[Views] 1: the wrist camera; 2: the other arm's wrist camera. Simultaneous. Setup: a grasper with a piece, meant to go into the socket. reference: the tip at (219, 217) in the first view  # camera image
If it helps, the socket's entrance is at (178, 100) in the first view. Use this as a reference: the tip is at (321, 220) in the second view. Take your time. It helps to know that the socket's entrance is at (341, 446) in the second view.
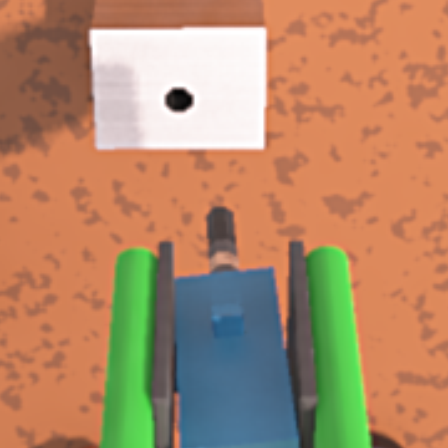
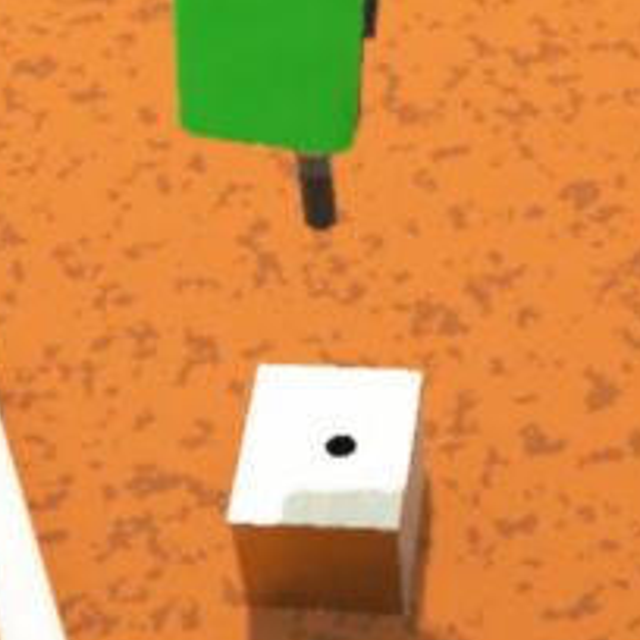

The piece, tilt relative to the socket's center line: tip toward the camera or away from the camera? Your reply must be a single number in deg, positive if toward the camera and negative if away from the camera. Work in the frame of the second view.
3
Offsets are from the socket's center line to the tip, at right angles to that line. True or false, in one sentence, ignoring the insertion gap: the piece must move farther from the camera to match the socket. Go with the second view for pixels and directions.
False, it must not move farther from the camera.
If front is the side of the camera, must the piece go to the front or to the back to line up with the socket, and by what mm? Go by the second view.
To the front, 5.7 mm.
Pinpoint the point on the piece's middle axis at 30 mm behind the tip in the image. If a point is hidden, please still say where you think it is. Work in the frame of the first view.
(234, 389)
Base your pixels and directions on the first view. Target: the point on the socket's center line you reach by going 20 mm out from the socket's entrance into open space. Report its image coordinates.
(175, 179)
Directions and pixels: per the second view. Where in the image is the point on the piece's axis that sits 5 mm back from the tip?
(316, 181)
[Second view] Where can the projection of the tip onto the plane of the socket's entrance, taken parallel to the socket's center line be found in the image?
(344, 409)
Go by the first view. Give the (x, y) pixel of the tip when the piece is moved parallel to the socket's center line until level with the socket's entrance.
(218, 98)
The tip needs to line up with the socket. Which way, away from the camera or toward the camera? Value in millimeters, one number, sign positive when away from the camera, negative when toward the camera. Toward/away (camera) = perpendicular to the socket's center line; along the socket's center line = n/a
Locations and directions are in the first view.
0.5
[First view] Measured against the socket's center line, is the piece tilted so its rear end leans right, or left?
Right
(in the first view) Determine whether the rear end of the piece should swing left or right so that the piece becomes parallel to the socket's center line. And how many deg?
Left, 3°
